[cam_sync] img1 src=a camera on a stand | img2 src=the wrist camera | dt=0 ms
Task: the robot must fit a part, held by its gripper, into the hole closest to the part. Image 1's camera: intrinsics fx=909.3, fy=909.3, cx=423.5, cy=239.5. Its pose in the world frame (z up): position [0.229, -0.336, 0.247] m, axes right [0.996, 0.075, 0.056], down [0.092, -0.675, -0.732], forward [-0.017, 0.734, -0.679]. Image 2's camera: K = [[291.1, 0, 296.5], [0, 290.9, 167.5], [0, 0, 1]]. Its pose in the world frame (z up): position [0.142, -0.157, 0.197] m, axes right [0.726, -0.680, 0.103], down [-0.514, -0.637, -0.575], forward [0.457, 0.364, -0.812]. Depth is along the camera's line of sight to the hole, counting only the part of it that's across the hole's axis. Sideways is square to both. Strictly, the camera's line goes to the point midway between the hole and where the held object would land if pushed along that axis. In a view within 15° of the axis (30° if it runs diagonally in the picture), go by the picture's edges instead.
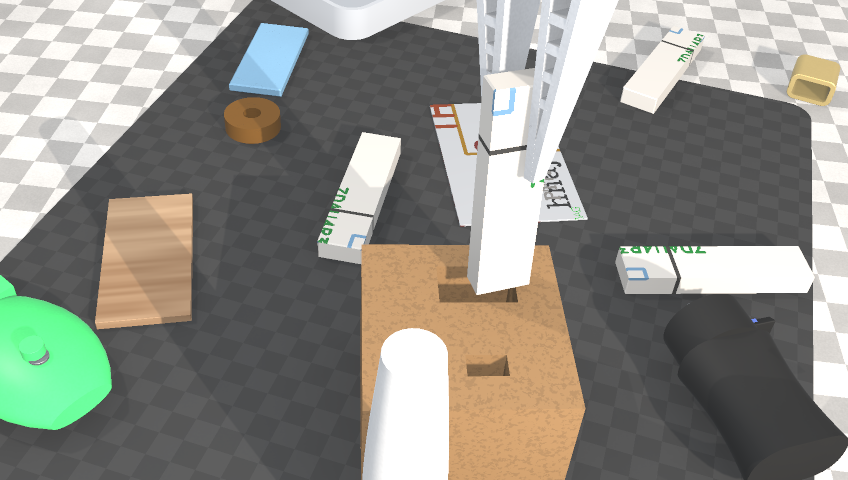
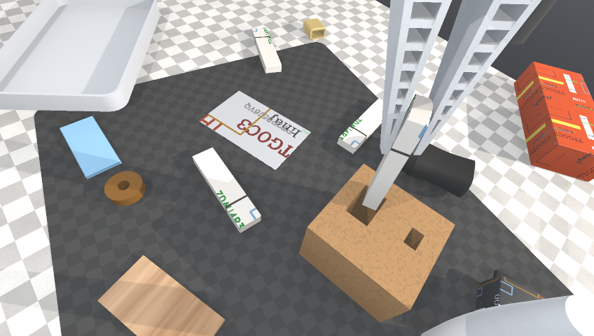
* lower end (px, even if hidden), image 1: [497, 281]
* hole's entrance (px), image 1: [476, 284]
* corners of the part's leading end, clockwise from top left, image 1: [468, 278], [517, 268], [526, 284], [477, 294]
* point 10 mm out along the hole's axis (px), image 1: [479, 261]
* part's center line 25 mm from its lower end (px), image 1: [504, 220]
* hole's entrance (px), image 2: [366, 204]
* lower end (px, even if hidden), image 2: [372, 196]
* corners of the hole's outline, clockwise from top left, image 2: [366, 184], [387, 199], [366, 226], [345, 210]
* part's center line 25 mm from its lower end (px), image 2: [385, 174]
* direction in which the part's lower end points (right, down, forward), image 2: [-0.06, 0.57, 0.82]
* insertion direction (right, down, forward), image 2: [-0.10, 0.57, 0.81]
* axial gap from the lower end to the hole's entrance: 1 mm
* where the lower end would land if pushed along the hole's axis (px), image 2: [372, 197]
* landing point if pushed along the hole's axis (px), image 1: [497, 284]
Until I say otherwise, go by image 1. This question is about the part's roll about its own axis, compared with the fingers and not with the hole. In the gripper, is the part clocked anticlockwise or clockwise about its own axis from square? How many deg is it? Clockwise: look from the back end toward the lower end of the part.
clockwise, 23.9°
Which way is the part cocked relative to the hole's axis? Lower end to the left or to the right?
right
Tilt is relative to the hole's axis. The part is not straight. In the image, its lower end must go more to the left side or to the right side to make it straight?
left
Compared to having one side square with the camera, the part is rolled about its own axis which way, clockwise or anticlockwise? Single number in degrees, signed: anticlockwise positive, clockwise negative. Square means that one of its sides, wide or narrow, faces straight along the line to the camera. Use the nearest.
25.6
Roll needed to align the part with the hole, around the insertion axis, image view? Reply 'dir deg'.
cw 14.5
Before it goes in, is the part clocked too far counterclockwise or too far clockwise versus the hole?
counterclockwise
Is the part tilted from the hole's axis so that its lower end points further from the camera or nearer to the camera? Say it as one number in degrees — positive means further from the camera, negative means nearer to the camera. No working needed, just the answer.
-1.3
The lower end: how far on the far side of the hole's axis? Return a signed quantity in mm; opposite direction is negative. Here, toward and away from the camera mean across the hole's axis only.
1
